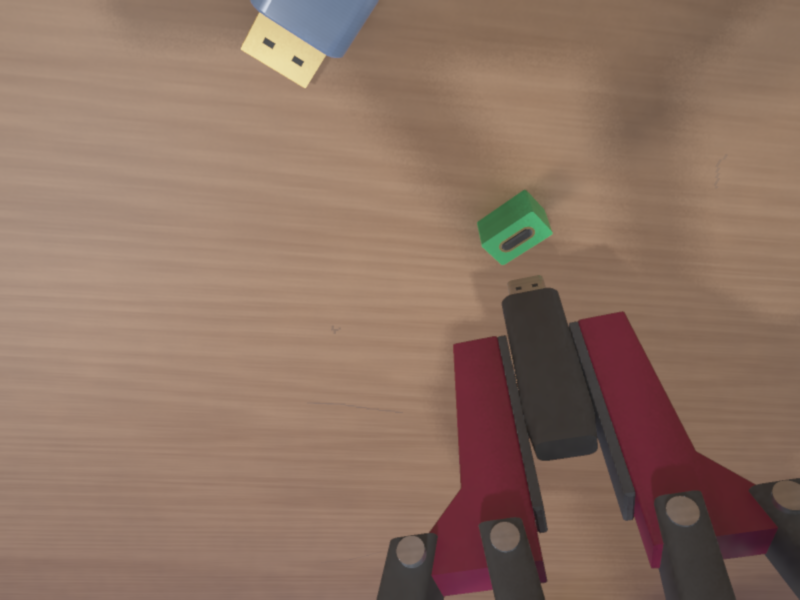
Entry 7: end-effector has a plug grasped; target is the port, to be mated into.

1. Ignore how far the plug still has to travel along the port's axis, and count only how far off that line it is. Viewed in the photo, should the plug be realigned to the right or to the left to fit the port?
Right
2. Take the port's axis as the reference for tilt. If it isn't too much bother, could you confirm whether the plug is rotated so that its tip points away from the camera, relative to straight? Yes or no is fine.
Yes
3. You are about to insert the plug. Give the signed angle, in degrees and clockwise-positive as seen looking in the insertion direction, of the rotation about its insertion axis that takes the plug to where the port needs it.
-28°
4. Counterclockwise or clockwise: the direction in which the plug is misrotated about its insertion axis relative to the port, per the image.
clockwise
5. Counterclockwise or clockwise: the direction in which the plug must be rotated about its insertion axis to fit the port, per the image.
counterclockwise
